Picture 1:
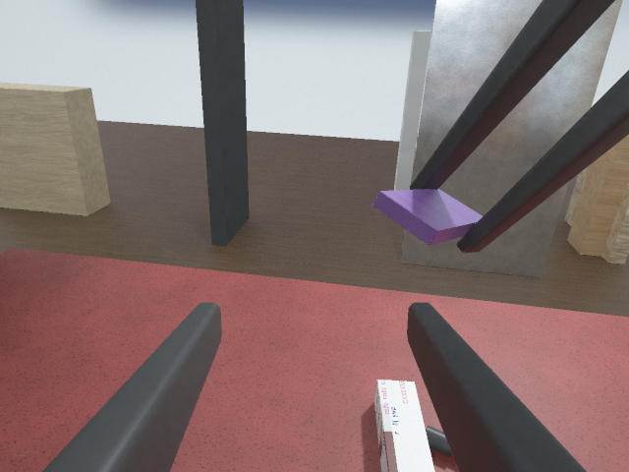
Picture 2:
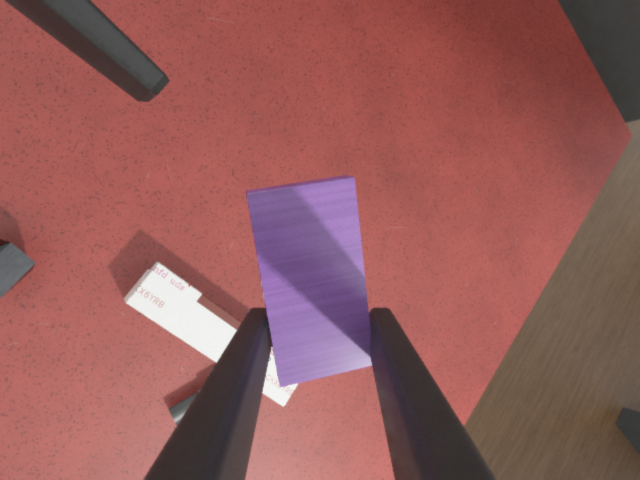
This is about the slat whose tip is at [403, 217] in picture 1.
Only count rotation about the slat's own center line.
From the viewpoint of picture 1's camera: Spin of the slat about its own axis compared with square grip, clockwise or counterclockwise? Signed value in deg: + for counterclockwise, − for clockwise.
13
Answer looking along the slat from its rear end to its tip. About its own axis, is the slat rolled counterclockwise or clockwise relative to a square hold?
clockwise
